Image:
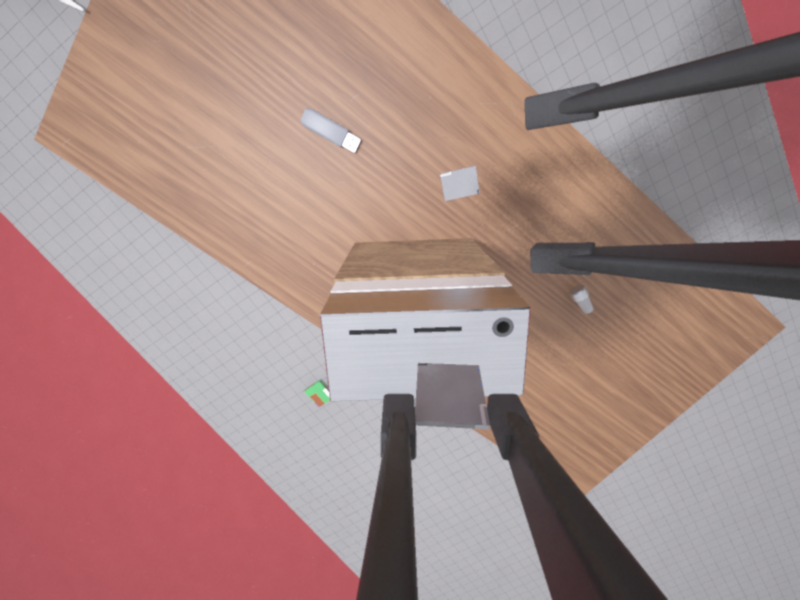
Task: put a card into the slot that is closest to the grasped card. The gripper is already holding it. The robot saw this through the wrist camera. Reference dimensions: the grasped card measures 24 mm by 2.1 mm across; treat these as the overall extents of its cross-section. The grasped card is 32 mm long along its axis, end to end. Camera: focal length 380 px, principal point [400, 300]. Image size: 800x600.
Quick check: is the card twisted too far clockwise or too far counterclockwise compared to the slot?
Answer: clockwise
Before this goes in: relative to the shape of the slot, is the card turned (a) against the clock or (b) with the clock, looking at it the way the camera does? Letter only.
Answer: b
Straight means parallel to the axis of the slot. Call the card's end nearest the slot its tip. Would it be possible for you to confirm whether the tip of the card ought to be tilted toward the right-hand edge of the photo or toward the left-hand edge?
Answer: It ought to be tilted toward the left-hand edge.
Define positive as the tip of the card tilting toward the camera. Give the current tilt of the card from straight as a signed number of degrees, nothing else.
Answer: 6
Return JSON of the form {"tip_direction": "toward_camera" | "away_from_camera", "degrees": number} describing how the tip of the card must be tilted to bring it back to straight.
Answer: {"tip_direction": "away_from_camera", "degrees": 6}
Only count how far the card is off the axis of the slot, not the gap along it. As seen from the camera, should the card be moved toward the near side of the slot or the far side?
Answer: far
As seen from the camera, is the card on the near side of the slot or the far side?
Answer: near
